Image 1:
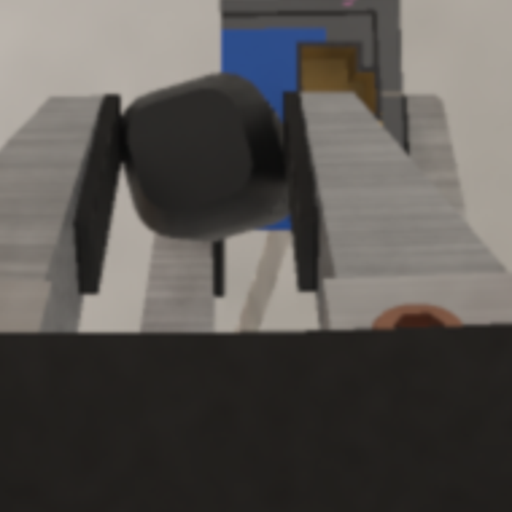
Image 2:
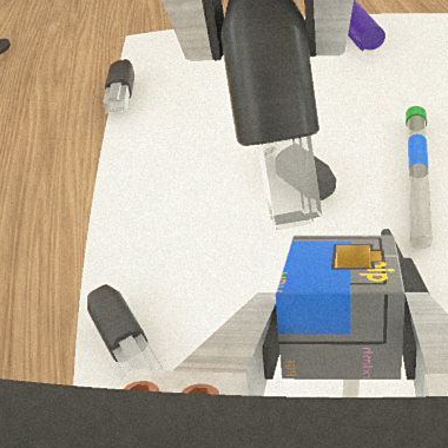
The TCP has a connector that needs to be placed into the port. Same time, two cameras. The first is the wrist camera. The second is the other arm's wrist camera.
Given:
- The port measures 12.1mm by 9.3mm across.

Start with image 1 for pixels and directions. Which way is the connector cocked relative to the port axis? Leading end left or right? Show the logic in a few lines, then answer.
Leading end at (243, 179)
30 mm back along its center line: (206, 159)
If it were straight, that would be at (246, 176)
The difference has a component of 39.3 px left
At about 10.68 px/mm, that's 39.3 / 10.68 = 3.7 mm
Its back end leans asin(3.7 / 30) = 7° that way, so its leading end points right
Final answer: Right
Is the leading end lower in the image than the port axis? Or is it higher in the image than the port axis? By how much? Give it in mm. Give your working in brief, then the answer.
Leading end at (243, 179), port at (330, 94)
Gap along the axis ≈ 11.6 mm
Pushed straight in, it lands at (243, 180)
Its miss has a component of 86.7 px down in the image
Scale that way ≈ 7.85 px/mm
Offset = 86.7 / 7.85 = 11.0 mm
Final answer: 11.0 mm lower
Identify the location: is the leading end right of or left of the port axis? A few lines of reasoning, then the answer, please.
Leading end at (243, 179), port at (330, 94)
Gap along the axis ≈ 11.6 mm
Pushed straight in, it lands at (243, 180)
Its miss has a component of 87.8 px left
Scale that way ≈ 7.9 px/mm
Offset = 87.8 / 7.9 = 11.1 mm
Final answer: Left
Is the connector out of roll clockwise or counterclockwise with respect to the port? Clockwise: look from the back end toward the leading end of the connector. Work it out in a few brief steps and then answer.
Across its leading end, its midline runs from (207, 190) to (279, 169)
Matched to the port, that would run from (206, 180) to (281, 179)
So it's rolled about 15° counterclockwise
Final answer: Counterclockwise
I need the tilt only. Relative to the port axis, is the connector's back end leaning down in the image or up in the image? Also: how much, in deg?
3° up
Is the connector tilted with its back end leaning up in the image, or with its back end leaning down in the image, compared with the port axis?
Up
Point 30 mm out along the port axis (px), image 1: (352, 71)
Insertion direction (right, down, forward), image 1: [0.00, 0.13, 0.99]
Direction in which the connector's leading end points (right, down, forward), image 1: [0.12, 0.18, 0.98]
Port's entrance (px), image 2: (353, 255)
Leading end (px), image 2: (290, 219)
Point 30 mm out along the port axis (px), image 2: (352, 109)
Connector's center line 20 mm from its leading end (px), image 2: (273, 109)
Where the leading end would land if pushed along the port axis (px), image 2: (293, 277)
